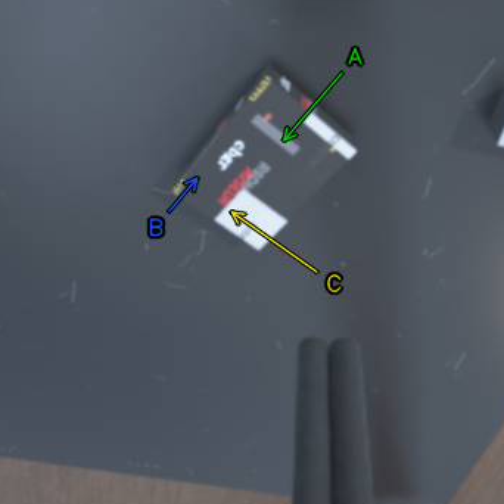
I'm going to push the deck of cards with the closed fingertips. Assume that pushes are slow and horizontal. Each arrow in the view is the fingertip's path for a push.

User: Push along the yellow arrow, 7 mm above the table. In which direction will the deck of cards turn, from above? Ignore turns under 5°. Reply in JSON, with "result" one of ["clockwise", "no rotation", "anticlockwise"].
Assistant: {"result": "clockwise"}
